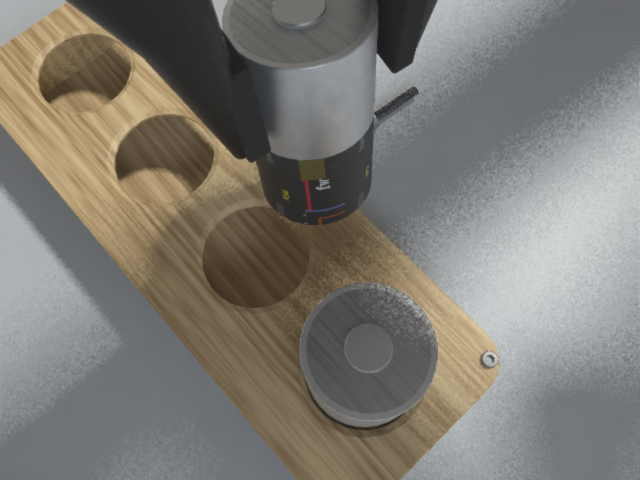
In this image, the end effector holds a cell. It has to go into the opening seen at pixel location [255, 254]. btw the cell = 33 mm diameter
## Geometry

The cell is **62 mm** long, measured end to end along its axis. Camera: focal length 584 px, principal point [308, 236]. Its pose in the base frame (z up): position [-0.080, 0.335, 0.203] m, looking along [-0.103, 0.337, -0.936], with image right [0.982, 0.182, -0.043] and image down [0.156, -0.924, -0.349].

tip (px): [316, 178]
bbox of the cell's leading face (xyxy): [262, 135, 371, 225]
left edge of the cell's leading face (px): [262, 189]
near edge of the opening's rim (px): [264, 305]
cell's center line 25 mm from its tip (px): [310, 123]
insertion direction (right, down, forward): [0.04, 0.35, 0.94]
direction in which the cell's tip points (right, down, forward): [0.07, 0.49, 0.87]
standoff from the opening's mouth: 16 mm
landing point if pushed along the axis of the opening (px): [318, 199]
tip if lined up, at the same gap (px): [248, 236]
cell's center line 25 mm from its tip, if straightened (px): [313, 135]
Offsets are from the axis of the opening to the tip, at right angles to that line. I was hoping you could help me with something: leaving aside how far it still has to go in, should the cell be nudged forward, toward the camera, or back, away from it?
forward
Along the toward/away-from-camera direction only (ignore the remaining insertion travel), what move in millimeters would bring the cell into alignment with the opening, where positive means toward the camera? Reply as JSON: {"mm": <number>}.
{"mm": 14}
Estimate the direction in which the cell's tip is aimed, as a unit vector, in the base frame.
[0.06, -0.14, -0.99]
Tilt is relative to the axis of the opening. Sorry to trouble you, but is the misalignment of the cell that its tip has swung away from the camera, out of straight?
No
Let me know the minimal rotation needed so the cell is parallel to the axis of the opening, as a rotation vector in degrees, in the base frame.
[8, 3, 0]
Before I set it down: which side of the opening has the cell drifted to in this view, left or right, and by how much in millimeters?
Right, 23 millimeters
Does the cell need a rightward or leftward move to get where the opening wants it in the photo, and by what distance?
Leftward, 23 mm
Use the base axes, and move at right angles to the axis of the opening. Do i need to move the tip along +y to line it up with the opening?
no
